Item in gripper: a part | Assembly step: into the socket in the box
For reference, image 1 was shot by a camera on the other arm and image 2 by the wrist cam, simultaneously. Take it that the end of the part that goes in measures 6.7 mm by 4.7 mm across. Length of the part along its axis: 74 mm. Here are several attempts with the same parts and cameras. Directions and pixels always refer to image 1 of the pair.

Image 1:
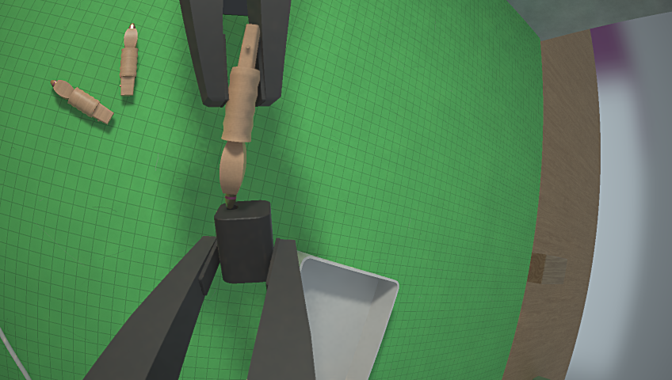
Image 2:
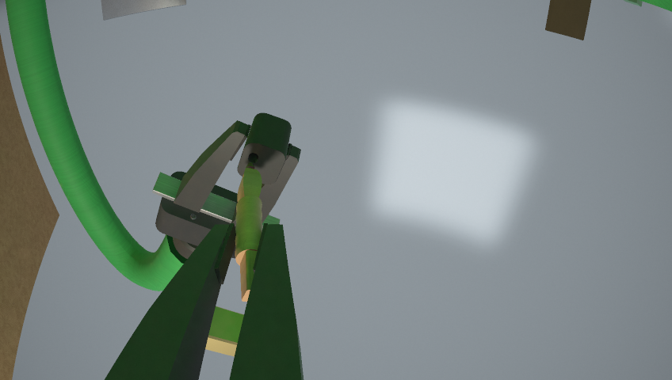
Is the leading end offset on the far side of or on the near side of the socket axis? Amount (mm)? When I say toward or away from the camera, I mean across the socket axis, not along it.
4.0 mm to the near side
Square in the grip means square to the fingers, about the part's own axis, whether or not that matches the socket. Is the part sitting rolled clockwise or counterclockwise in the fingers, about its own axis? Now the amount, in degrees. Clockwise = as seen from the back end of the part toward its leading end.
25 deg clockwise
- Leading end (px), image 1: [229, 207]
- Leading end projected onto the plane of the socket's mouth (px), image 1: [230, 210]
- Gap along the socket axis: 1.1 mm

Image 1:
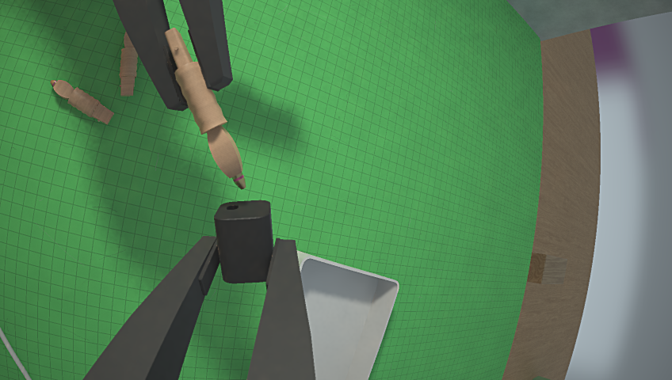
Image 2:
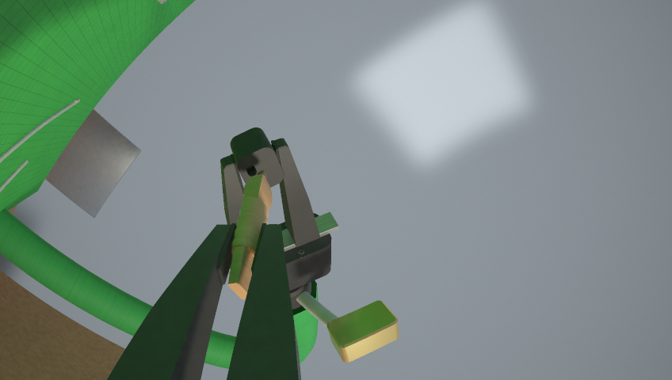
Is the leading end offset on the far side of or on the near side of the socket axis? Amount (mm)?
0.2 mm to the far side
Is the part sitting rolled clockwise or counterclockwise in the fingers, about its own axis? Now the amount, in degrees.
17 deg counterclockwise
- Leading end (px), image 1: [243, 188]
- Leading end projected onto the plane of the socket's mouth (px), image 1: [245, 206]
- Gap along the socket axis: 7.9 mm
